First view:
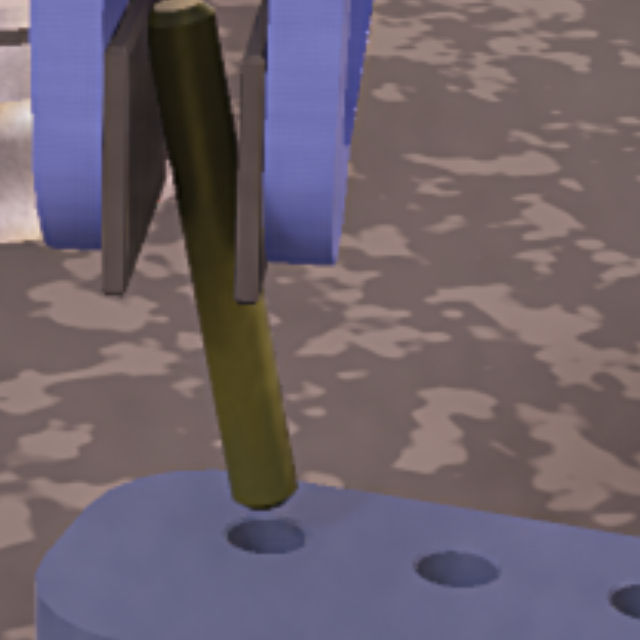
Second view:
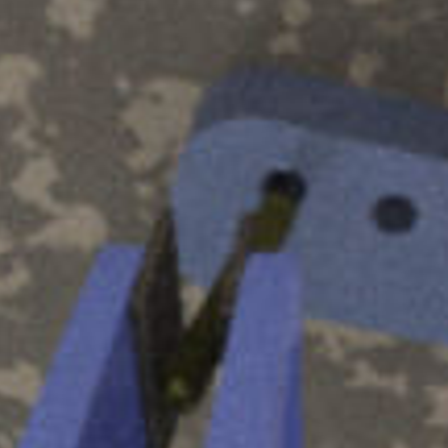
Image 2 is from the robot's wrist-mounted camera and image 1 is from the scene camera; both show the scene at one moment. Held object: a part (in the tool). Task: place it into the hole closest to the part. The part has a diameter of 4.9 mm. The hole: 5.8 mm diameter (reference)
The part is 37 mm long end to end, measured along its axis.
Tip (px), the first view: x=266, y=501
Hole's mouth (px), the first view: x=267, y=533
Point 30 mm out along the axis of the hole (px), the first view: x=282, y=138
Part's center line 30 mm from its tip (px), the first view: x=194, y=102
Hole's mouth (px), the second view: x=284, y=190
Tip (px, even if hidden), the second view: x=281, y=206
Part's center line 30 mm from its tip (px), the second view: x=195, y=360
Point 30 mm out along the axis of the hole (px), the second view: x=255, y=347
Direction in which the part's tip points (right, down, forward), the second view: [0.21, -0.52, 0.83]
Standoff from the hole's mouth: 2.8 mm
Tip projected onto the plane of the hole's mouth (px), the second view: x=283, y=193
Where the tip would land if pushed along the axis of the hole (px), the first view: x=265, y=536
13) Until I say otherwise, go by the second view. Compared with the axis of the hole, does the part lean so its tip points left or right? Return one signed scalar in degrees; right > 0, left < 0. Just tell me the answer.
11
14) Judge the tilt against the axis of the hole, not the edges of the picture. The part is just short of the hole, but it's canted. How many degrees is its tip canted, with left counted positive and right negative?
-11°
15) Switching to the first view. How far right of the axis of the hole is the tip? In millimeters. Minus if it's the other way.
-0.1
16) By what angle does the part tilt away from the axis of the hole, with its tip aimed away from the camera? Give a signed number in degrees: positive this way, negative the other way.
-1
